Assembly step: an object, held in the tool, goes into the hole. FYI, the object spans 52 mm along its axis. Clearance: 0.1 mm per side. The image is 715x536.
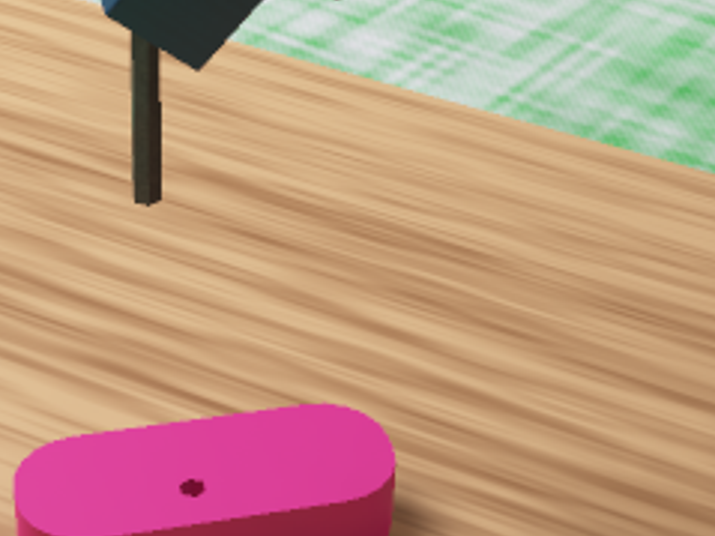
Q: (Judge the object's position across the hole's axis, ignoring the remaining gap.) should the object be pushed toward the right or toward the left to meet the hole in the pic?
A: toward the right
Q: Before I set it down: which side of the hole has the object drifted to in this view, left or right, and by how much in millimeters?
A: Left, 5.8 millimeters
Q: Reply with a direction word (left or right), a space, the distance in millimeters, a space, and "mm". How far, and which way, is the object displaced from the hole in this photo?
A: left 5.8 mm
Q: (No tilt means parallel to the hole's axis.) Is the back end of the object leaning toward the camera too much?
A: Yes
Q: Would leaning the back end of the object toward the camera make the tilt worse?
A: Yes
